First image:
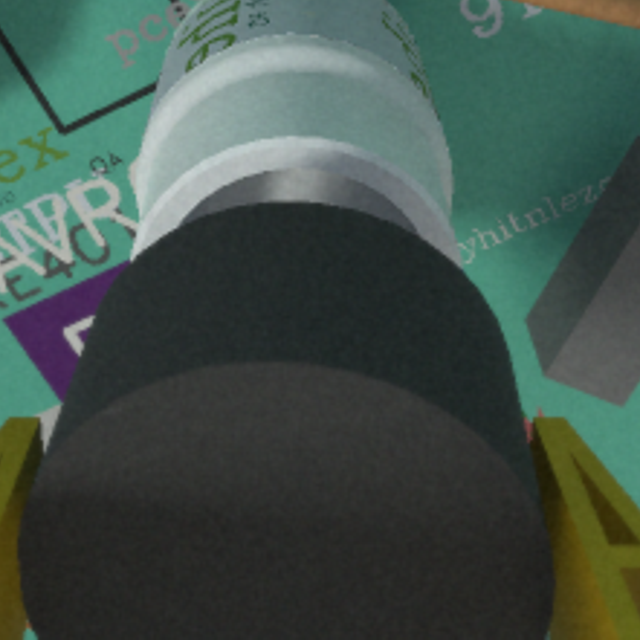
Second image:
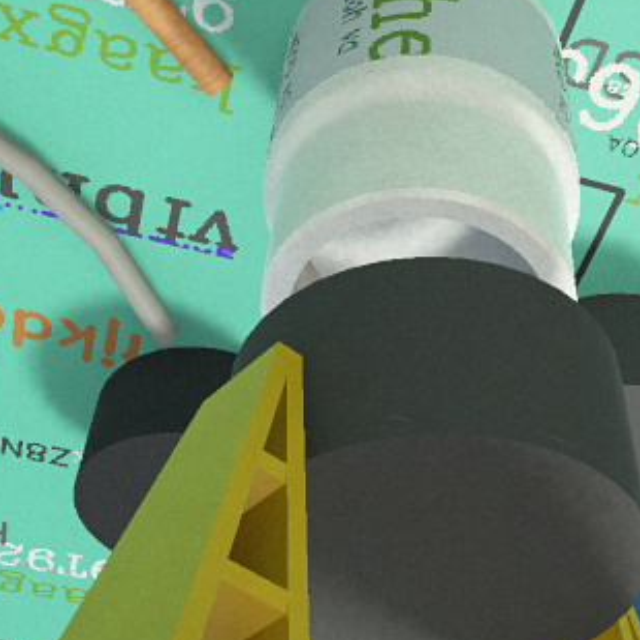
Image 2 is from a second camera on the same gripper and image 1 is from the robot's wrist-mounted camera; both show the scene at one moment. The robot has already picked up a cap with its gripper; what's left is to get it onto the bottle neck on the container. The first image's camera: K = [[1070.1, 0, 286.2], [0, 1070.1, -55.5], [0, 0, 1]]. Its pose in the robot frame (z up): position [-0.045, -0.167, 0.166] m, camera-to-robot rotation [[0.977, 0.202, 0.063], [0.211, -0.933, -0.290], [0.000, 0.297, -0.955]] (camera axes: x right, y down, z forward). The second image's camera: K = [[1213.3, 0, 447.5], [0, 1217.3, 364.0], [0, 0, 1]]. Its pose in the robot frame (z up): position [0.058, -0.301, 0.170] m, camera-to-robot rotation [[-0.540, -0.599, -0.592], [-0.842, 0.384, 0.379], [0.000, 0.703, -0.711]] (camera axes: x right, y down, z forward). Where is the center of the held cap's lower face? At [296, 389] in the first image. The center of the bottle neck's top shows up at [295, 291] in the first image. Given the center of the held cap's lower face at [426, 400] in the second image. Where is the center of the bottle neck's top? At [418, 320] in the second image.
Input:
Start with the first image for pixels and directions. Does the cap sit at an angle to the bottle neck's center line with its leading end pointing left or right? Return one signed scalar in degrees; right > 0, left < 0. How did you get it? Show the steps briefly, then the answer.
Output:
Leading end at [296, 389]
20 mm back along its center line: [284, 546]
If it were straight, that would be at [297, 546]
The difference has a component of 13.1 px left
At about 11.34 px/mm, that's 13.1 / 11.34 = 1.2 mm
Its rear end leans asin(1.2 / 20) = 3° that way, so its leading end points right
Final answer: +3
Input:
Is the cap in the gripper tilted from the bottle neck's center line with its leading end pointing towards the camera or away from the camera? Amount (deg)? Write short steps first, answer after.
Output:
If it were straight, the cap would be seen about 40° from end-on
It's seen about 40° from end-on
Its rear end leans 40 - 40 = 0°
Final answer: 0°
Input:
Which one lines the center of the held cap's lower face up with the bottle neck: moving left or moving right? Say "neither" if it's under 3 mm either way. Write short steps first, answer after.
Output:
Leading end at [296, 389], bottle neck at [295, 291]
Gap along the axis ≈ 14.9 mm
Pushed straight on, it lands at [295, 302]
Its miss has a component of 0.9 px left
Scale that way ≈ 8.39 px/mm
Offset = 0.9 / 8.39 = 0.1 mm
Final answer: neither
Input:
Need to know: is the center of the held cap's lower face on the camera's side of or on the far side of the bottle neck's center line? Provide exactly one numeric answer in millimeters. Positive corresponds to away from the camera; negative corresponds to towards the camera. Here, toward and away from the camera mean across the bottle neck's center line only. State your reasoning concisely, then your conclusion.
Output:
The first image: leading end at [296, 389], bottle neck at [295, 291]
The second image: leading end at [426, 400], bottle neck at [418, 320]
Let g be the gap along the axis, d the offset away from the first image's camera, and s the offset to the right in the first image
s ≈ -0.1 mm
In the first image it looks 9.8 mm out along the axis: 0.58 g + 0.82 d = 9.8
In the second image it looks 9.4 mm out along the axis: 0.68 g - 0.54 d - 0.5 s = 9.4
Solving: g = 14.9 mm, d = 1.4 mm
Final answer: +1.4
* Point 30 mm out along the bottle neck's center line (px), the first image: [298, 488]
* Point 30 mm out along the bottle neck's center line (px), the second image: [414, 507]
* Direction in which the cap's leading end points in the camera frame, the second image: [-0.04, -0.73, 0.68]
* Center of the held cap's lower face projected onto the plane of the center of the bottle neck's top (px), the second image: [427, 314]
